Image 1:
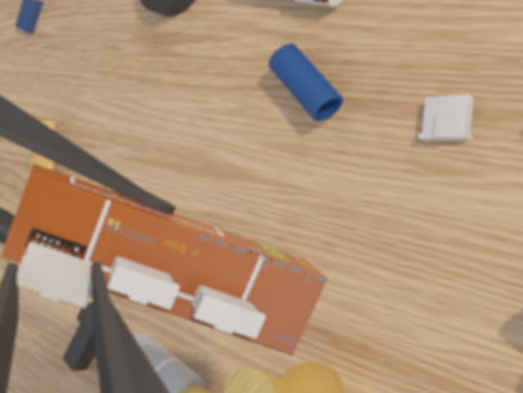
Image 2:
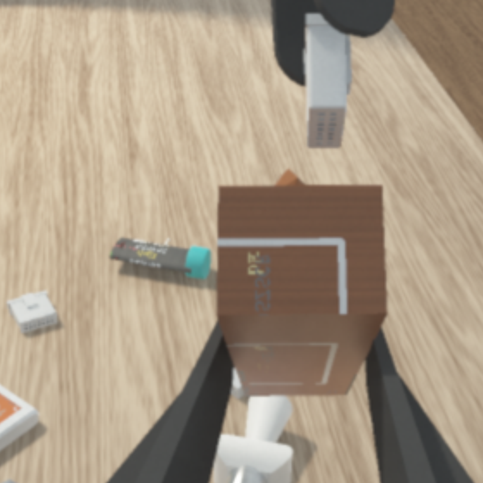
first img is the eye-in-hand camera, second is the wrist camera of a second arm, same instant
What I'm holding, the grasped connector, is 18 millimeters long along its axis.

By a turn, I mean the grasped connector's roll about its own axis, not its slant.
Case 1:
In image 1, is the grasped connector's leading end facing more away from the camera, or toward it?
Away

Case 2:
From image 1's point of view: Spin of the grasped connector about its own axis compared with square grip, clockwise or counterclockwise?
Clockwise
